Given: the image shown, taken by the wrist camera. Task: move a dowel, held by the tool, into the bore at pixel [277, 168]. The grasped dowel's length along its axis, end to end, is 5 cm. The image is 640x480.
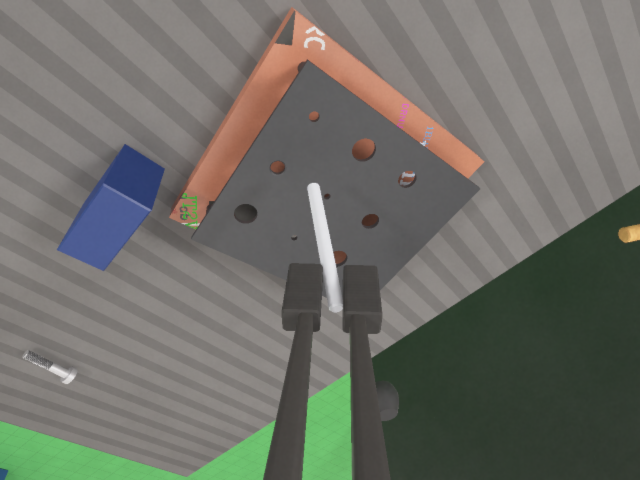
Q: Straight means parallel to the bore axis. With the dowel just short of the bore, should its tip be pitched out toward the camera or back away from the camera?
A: Back away from the camera
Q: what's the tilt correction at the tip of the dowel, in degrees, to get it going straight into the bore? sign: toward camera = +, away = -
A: -12°
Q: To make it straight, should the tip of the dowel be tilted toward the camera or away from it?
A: The tip should be tilted 12° away from the camera.
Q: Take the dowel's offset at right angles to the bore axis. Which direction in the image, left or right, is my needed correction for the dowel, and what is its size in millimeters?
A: Left, 11.0 mm
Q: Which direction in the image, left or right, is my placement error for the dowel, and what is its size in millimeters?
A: Right, 11.0 mm
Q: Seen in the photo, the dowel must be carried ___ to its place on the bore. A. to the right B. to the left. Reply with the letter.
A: B
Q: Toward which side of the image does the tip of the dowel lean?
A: Right
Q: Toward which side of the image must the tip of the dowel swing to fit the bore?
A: Left
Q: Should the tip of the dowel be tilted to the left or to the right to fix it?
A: The tip should be tilted to the left.
